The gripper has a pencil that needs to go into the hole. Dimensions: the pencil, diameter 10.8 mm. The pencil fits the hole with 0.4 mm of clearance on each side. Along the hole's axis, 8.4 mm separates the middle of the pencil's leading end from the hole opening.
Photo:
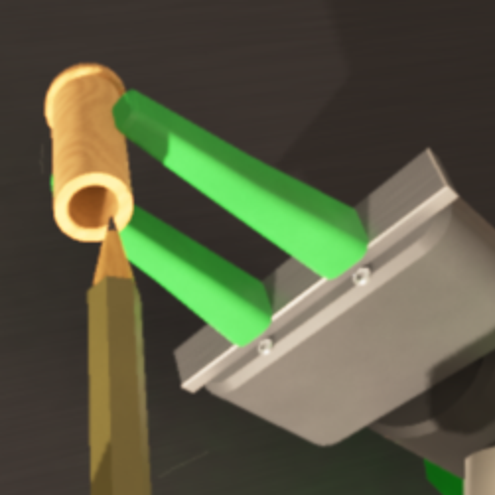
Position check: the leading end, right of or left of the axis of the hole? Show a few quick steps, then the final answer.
Leading end at (111, 218), hole at (93, 208)
Gap along the axis ≈ 8.4 mm
Pushed straight in, it lands at (109, 194)
Its miss has a component of 17.2 px right
Scale that way ≈ 4.5 px/mm
Offset = 17.2 / 4.5 = 3.8 mm
So: right
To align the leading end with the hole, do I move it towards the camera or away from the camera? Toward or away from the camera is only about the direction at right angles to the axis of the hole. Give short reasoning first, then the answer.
Leading end at (111, 218), hole at (93, 208)
Gap along the axis ≈ 8.4 mm
Pushed straight in, it lands at (109, 194)
Its miss has a component of 11.9 px towards the camera
Scale that way ≈ 3.89 px/mm
Offset = 11.9 / 3.89 = 3.1 mm
So: away
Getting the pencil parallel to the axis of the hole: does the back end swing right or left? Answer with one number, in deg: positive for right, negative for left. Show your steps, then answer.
Leading end at (111, 218)
50 mm back along its center line: (118, 403)
If it were straight, that would be at (126, 388)
The difference has a component of 9.8 px left
At about 5.45 px/mm, that's 9.8 / 5.45 = 1.8 mm
Its back end leans asin(1.8 / 50) = 2° that way, so its leading end points right
So: 2
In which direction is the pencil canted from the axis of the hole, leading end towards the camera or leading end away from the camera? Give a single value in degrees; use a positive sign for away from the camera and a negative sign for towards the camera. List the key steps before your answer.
If it were straight, the pencil would be seen about 36° from end-on
It's seen about 41° from end-on
Its back end leans 41 - 36 = 5° away from the camera, so its leading end points towards the camera
So: -5
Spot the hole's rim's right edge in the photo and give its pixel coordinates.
(119, 205)
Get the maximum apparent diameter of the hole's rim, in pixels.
52 px
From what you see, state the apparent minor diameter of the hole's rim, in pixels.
44 px
